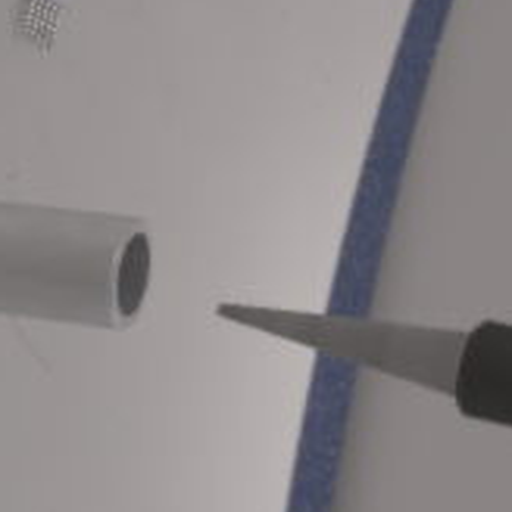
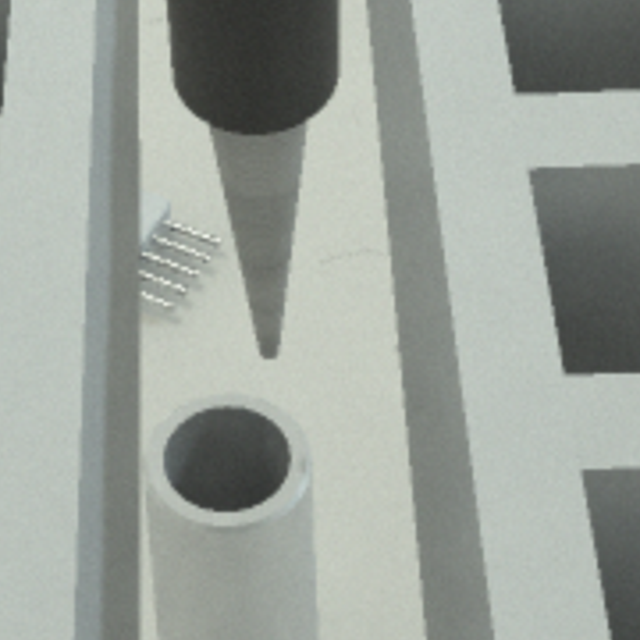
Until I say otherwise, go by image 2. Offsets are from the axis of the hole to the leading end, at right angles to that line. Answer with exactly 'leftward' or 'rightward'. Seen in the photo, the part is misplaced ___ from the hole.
rightward
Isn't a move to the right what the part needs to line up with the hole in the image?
No
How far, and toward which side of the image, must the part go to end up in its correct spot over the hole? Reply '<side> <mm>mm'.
left 3mm
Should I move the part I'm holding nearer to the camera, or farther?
I should move it nearer.
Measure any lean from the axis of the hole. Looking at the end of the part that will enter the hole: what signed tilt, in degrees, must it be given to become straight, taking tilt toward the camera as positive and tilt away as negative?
8°
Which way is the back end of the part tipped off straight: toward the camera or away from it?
The back end is tipped toward the camera.
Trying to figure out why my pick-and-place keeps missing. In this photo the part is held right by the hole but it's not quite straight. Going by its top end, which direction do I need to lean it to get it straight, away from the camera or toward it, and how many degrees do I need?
Away from the camera, 8°
